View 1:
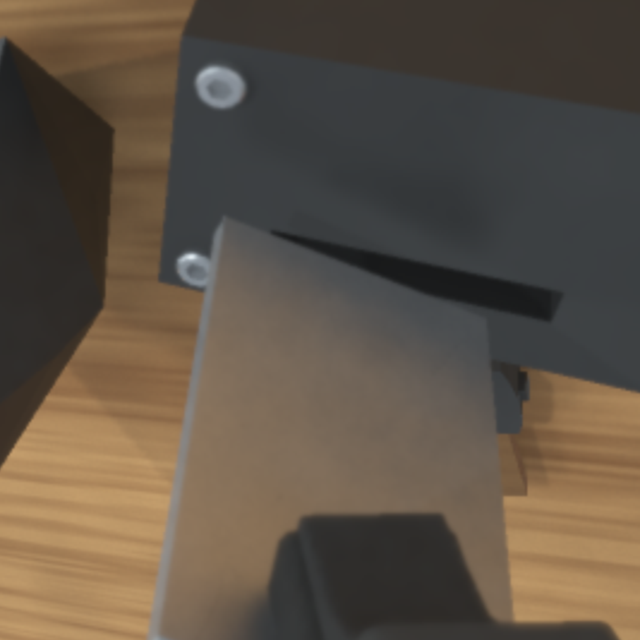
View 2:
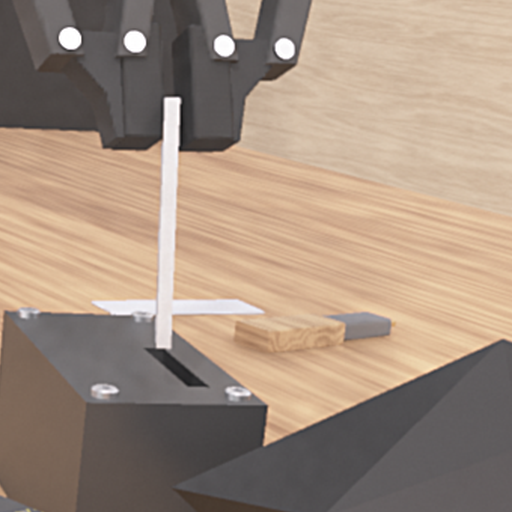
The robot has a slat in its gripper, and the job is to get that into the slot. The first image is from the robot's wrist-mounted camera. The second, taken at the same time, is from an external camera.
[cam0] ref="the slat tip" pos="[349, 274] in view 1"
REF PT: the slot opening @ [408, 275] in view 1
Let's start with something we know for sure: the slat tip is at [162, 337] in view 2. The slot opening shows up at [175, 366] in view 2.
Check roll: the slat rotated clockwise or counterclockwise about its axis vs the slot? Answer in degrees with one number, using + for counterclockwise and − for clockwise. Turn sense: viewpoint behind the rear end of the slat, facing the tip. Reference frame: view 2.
-17

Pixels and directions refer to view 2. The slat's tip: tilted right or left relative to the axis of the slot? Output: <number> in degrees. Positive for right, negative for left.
4

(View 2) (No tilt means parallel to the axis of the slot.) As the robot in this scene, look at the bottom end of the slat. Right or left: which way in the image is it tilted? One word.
right
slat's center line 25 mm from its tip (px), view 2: [166, 230]
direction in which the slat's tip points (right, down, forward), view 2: [-0.04, 0.99, 0.10]
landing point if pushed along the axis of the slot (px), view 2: [158, 374]
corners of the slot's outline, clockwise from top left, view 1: [270, 229], [564, 292], [551, 322], [265, 259]
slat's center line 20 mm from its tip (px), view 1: [345, 400]

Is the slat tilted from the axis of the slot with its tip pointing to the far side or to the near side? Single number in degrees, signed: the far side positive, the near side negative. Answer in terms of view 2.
-4

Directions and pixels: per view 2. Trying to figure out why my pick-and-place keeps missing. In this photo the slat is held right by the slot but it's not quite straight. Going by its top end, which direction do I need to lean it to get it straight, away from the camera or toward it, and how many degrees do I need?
Toward the camera, 4°
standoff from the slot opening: 0.88 cm
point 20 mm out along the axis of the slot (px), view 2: [184, 285]

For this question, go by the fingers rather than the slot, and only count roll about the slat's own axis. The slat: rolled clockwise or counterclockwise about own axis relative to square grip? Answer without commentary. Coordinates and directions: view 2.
clockwise

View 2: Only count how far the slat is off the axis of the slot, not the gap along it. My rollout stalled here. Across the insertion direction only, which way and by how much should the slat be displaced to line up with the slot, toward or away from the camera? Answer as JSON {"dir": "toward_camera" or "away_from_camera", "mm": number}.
{"dir": "away_from_camera", "mm": 9.1}
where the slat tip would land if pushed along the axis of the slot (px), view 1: [358, 226]

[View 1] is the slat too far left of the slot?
yes

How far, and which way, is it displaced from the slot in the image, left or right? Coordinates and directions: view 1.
6.9 mm left

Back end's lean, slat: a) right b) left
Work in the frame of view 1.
a

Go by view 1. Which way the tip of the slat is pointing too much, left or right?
It points too much to the left.
